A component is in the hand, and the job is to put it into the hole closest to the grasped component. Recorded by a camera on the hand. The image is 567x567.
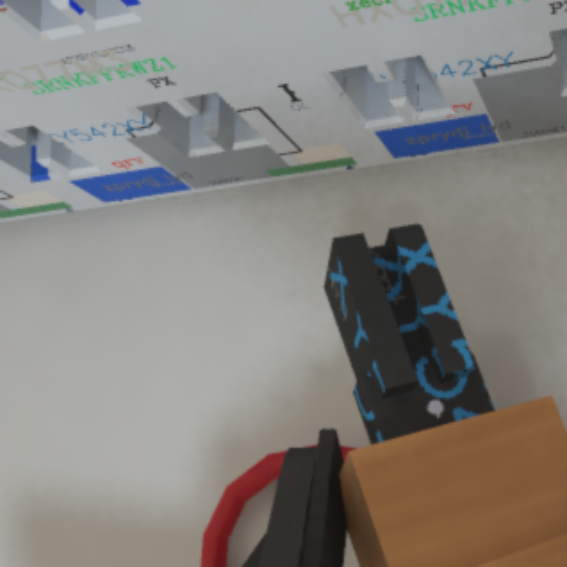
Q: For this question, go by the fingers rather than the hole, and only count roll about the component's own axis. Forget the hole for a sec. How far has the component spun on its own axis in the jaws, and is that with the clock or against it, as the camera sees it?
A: 17 degrees with the clock
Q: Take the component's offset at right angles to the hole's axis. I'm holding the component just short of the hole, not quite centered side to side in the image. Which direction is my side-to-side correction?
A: Rightward.
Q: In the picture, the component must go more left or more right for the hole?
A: More right
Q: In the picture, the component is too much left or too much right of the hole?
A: Too much left
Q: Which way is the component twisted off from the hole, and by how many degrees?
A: Clockwise, 32°
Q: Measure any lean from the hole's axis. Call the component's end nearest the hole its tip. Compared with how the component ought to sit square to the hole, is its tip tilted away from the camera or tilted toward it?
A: Away from the camera
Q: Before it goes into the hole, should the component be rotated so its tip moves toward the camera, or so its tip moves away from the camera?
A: It should be rotated so its tip moves toward the camera.
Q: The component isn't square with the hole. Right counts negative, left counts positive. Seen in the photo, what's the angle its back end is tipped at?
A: -18°
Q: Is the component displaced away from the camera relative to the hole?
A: No
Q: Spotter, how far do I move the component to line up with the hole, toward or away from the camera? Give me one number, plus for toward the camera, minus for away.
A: -2 mm
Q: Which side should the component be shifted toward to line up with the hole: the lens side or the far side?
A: the far side
